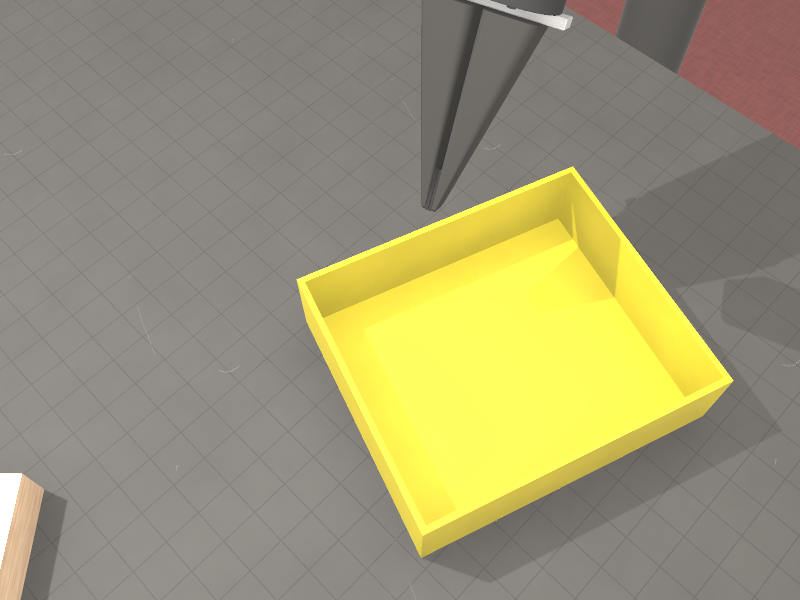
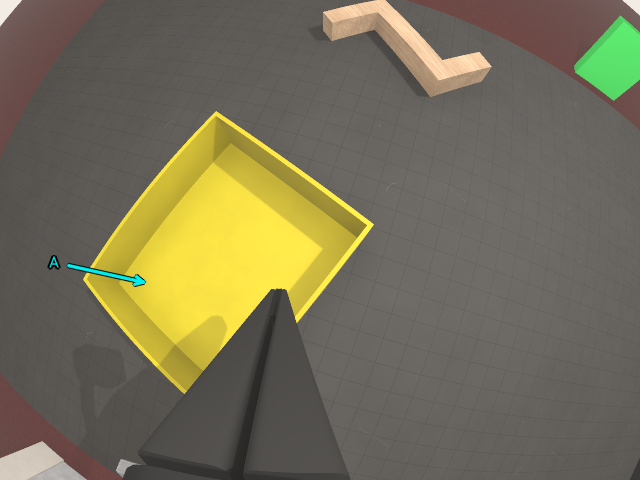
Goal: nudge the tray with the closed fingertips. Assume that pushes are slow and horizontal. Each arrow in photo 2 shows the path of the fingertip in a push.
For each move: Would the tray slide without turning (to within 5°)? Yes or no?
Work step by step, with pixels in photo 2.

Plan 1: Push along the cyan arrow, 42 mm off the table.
Center of mass: (220, 261)
Path: (68, 265) to (143, 282)
Looking along the push, its line passes 31 mm right of the center of mass.
Pushing on the right turns it counterclockwise.
Answer: No
